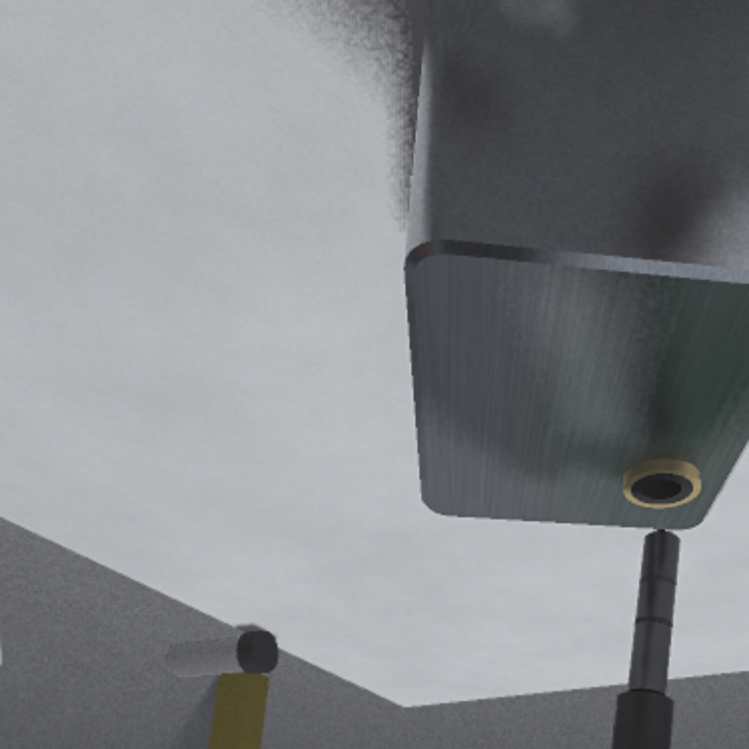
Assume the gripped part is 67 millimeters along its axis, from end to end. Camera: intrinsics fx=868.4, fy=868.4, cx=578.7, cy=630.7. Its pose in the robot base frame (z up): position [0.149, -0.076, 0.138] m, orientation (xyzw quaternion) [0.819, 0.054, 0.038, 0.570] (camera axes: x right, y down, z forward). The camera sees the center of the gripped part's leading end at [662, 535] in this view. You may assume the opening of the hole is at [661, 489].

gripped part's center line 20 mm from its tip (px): [651, 642]
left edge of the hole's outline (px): [642, 490]
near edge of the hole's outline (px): [661, 479]
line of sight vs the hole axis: 61°
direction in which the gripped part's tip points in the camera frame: [0.13, -0.93, 0.35]
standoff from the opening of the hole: 8 mm
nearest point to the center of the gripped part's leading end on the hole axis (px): [663, 531]
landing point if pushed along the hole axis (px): [661, 494]
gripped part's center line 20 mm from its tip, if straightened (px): [666, 643]

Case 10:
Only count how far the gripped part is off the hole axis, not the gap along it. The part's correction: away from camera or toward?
Toward the camera.

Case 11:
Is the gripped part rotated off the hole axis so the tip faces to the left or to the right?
right

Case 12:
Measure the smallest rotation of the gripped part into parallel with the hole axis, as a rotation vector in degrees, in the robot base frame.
[-1, 7, 0]

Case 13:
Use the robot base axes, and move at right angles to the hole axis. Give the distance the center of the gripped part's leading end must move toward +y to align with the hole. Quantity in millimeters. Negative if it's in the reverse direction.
2

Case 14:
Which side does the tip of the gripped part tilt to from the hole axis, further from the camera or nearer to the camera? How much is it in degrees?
1° further
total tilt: 7°
